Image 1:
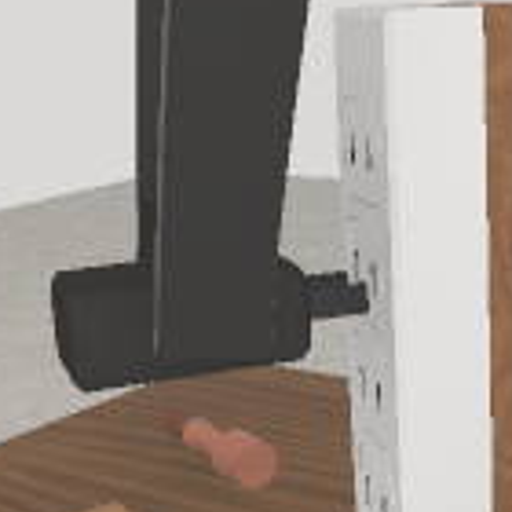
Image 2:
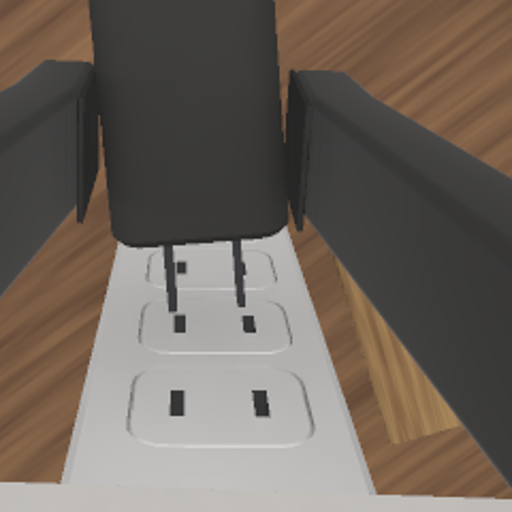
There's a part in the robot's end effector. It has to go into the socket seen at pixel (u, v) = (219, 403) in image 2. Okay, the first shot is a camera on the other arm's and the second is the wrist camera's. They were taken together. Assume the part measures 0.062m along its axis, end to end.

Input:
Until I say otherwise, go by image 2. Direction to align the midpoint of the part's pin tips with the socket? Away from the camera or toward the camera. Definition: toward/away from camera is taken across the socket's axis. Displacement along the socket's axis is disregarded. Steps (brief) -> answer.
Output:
Image 2: leading end at [207, 303], socket at [219, 403]
Image 1: leading end at [357, 291], socket at [360, 150]
Let g be the gap along the axis, d the offset away from image 2's camera, and s the offset to the right in image 2
s ≈ -2.3 mm
In image 2 it looks 17.2 mm out along the axis: 0.86 g + 0.52 d + 0.01 s = 17.2
In image 1 it looks 29.3 mm across the axis (down is positive): 0.99 d - 0.16 s = 29.3
Solving: g = 2.4 mm, d = 29.2 mm
So: toward
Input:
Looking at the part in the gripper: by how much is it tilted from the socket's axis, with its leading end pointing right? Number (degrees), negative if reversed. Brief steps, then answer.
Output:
Leading end at [207, 303]
50 mm back along its center line: [185, 39]
If it were straight, that would be at [210, 38]
The difference has a component of 25.0 px left
At about 5.6 px/mm, that's 25.0 / 5.6 = 4.5 mm
Its back end leans asin(4.5 / 50) = 5° that way, so its leading end points right
So: 5
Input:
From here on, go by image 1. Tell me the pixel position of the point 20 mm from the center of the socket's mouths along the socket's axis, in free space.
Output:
[265, 158]
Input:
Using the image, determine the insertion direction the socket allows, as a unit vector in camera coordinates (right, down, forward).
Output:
[0.94, -0.13, 0.32]
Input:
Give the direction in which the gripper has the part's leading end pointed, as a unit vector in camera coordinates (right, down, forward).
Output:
[0.90, -0.16, 0.40]
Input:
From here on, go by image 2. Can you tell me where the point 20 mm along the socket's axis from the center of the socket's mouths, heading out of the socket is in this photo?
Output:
[221, 278]
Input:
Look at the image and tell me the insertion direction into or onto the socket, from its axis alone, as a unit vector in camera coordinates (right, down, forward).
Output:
[-0.01, 0.99, 0.15]
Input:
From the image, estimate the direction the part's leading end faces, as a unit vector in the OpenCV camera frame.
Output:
[0.08, 0.99, 0.15]
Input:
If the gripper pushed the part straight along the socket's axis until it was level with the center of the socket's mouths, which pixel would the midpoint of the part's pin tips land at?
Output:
[206, 315]
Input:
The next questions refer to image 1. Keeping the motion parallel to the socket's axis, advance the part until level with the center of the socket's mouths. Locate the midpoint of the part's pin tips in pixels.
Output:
[367, 290]
